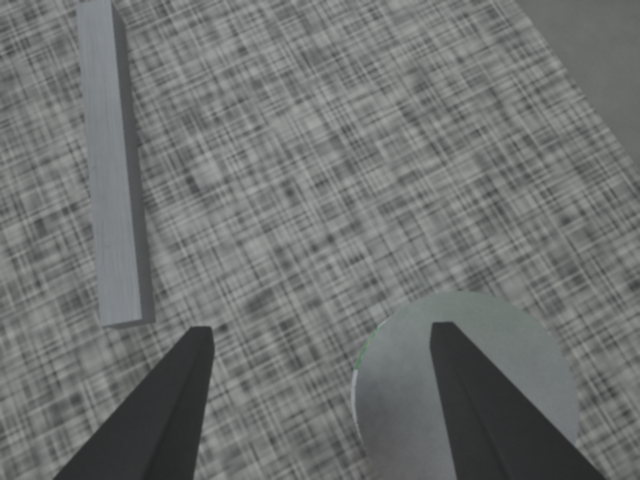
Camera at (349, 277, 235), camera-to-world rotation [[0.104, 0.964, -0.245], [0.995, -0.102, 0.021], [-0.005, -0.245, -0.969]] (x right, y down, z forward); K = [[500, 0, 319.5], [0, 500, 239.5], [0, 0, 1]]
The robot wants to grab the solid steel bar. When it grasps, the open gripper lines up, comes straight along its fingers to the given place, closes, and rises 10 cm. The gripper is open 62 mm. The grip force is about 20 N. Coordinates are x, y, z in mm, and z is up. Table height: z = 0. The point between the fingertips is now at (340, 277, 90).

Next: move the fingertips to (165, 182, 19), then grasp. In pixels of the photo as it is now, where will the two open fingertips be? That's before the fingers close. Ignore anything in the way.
(36, 14) and (159, 12)

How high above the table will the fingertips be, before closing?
19 mm

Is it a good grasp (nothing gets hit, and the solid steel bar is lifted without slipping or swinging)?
No

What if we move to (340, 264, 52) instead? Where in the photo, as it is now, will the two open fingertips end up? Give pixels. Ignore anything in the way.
(199, 347) and (371, 344)

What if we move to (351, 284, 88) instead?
(241, 373) and (459, 369)
